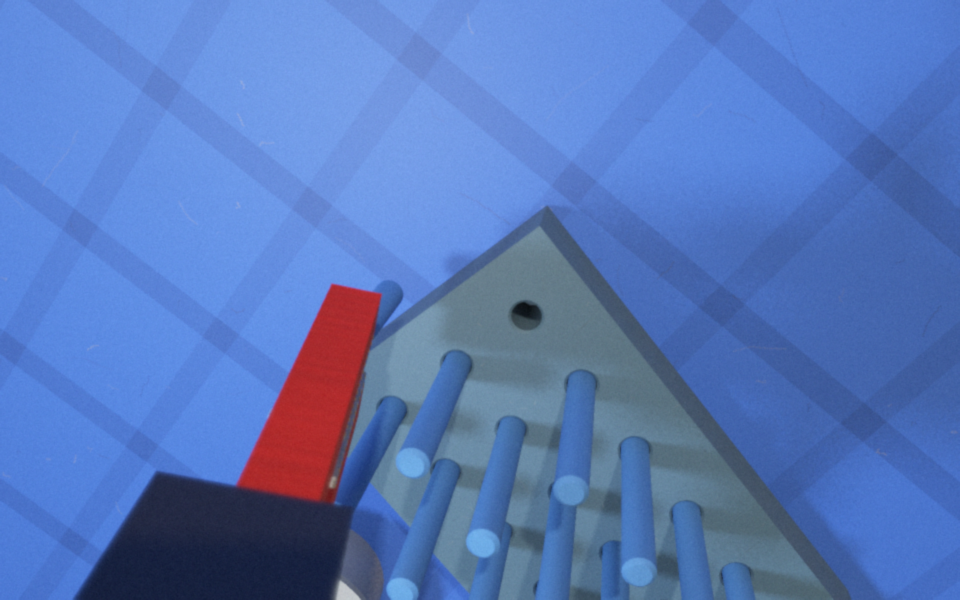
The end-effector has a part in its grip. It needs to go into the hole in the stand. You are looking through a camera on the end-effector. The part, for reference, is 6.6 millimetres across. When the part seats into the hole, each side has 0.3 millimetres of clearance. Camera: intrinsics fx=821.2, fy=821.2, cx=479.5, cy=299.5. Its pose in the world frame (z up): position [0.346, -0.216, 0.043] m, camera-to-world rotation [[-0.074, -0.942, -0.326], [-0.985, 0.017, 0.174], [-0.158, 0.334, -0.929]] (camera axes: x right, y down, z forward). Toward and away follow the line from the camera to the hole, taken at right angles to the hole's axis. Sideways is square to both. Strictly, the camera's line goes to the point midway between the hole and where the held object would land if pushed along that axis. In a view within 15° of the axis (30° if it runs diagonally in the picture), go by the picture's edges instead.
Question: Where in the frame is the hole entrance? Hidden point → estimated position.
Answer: (526,317)
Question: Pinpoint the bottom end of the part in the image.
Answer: (390,292)
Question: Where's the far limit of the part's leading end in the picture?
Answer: (386,300)
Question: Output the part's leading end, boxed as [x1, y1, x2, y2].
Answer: [380, 282, 400, 302]
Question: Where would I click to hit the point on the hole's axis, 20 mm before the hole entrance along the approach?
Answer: (516,350)
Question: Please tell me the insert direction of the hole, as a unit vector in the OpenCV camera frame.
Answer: [0.16, -0.33, 0.93]
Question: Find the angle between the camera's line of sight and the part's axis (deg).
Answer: 25°
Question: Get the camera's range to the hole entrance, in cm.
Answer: 19.1 cm
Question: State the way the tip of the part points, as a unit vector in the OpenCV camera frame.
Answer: [0.16, -0.33, 0.93]
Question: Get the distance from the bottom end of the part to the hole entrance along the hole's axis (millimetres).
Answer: 4.2 mm
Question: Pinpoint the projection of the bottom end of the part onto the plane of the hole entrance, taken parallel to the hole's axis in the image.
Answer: (395,286)
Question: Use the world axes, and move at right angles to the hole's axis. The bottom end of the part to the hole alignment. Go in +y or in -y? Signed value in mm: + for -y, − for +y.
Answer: 30.6
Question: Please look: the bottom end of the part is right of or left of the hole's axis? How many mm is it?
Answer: Left, 30.4 mm
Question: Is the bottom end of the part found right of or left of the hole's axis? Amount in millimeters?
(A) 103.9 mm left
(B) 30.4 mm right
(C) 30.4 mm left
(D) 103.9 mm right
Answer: C
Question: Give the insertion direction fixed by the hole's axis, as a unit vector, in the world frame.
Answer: [0.00, 0.00, -1.00]
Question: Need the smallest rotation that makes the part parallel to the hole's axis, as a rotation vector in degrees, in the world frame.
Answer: [0, 0, 0]
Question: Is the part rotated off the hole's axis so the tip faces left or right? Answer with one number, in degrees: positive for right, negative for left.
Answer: 0
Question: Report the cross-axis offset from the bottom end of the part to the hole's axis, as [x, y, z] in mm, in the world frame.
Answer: [-8.1, -30.6, 0.0]
